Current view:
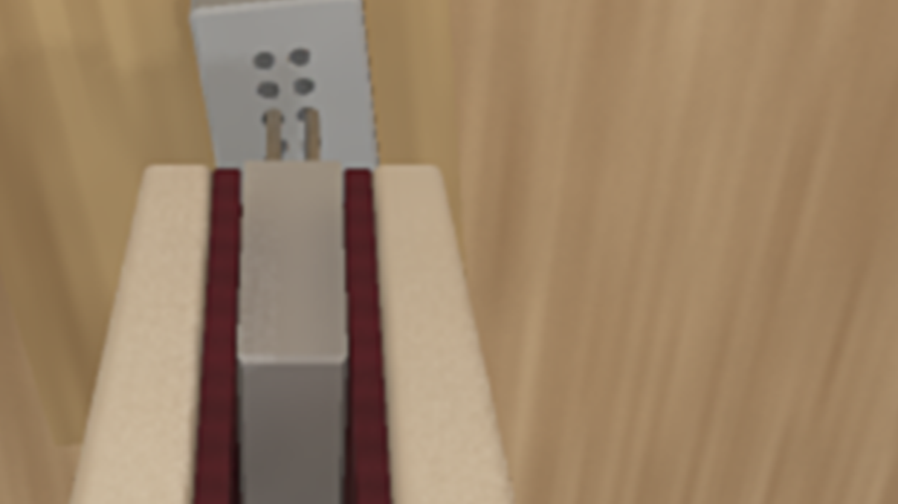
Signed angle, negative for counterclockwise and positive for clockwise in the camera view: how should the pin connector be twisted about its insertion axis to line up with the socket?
-7°
